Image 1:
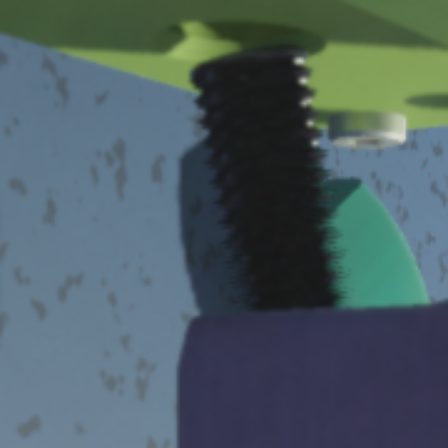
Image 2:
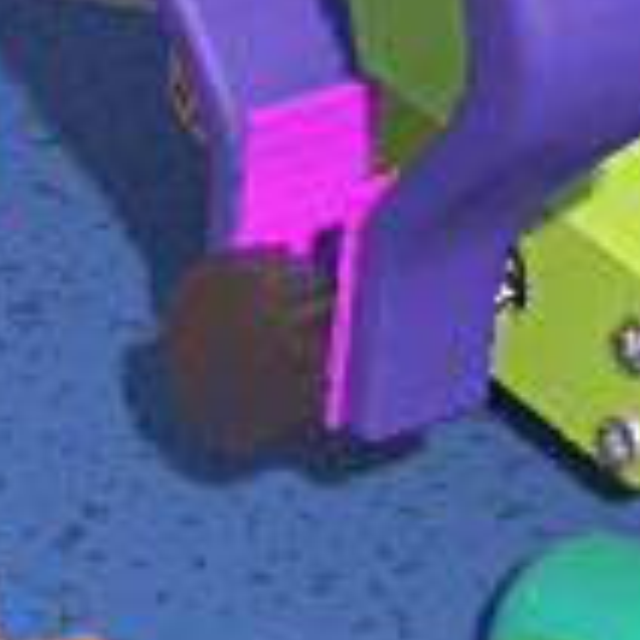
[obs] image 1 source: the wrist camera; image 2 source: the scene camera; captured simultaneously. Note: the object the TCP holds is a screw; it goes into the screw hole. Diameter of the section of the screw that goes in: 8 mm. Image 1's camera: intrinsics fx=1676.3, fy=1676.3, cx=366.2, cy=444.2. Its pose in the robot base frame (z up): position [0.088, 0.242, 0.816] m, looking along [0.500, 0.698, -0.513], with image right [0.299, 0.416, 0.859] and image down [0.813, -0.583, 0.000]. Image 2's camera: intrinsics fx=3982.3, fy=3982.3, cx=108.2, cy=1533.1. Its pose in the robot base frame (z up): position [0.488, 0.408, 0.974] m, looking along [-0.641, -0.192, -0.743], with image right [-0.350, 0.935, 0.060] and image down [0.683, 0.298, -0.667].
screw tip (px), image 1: (248, 59)
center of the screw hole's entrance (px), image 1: (235, 43)
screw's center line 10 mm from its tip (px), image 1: (278, 216)
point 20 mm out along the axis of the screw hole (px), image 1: (235, 363)
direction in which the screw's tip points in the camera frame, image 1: [-0.19, -0.98, -0.07]
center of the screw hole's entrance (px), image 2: (492, 272)
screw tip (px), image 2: (491, 274)
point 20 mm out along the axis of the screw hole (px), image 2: (338, 321)
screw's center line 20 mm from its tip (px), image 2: (359, 315)
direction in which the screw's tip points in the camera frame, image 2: [0.72, -0.39, 0.57]
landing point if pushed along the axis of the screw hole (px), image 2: (497, 272)
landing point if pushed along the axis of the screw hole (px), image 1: (248, 45)
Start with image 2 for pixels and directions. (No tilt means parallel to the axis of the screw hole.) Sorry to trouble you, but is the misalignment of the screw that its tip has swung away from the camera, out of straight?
Yes
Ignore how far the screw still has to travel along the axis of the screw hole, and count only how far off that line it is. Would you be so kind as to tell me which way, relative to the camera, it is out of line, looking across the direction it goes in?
Toward the camera
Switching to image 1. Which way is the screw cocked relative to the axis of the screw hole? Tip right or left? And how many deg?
left, 11°
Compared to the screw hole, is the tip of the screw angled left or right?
Left.
